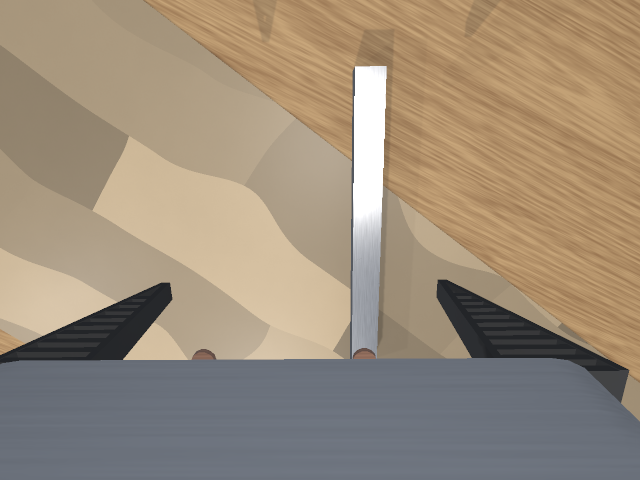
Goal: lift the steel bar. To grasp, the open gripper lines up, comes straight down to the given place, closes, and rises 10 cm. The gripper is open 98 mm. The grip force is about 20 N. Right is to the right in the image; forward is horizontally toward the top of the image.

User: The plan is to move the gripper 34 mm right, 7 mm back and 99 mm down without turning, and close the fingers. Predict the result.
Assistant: It's held firmly, and lifts cleanly.

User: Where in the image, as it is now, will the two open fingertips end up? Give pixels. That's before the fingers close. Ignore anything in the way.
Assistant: (288, 233) and (448, 231)
